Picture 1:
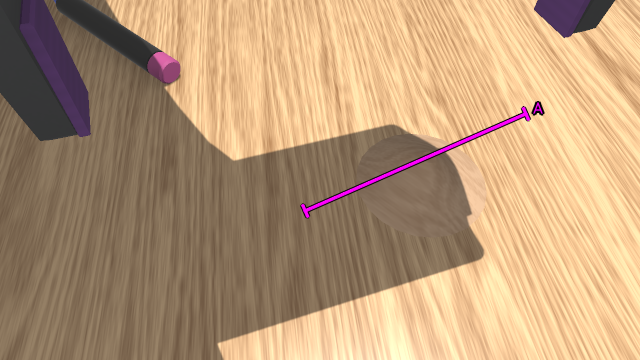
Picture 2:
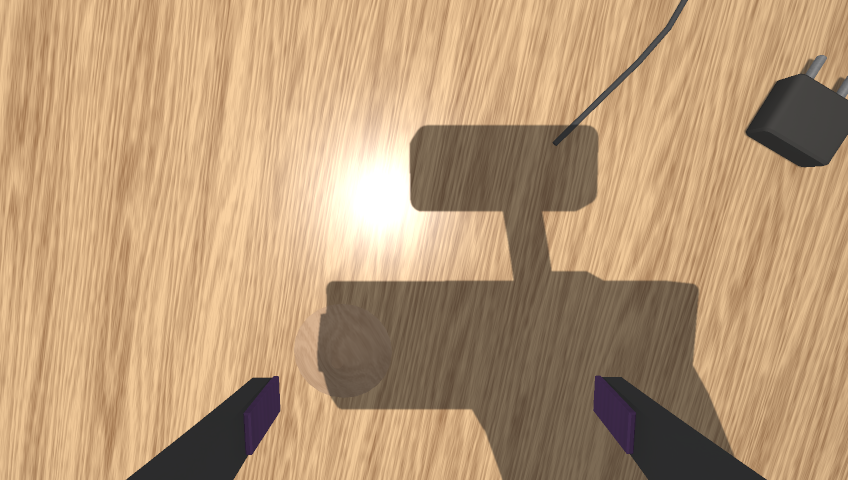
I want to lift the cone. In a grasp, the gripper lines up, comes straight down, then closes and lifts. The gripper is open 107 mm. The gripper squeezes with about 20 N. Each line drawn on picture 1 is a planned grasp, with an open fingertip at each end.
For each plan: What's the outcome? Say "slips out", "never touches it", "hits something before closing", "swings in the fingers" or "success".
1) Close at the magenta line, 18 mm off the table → never touches it
